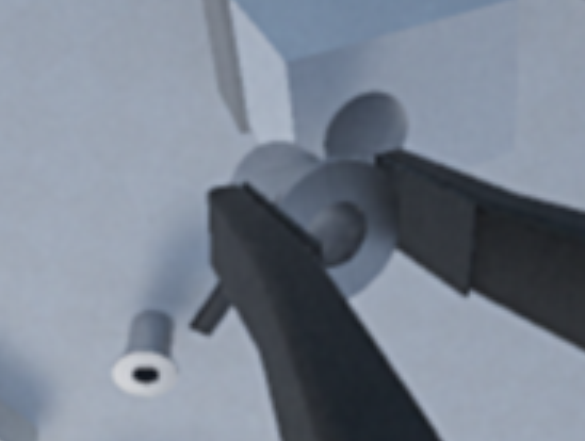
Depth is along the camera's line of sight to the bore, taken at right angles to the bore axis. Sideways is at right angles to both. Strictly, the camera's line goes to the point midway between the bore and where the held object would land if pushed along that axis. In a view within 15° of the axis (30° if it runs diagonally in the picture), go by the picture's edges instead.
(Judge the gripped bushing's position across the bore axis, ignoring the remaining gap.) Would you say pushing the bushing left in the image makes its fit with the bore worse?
Yes

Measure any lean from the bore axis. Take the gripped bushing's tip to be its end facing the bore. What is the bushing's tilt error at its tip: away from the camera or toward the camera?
The tip is off by 8° away from the camera.

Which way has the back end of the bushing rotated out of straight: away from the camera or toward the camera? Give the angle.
Toward the camera, 8°

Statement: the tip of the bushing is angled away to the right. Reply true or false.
false

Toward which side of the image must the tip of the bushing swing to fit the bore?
Right
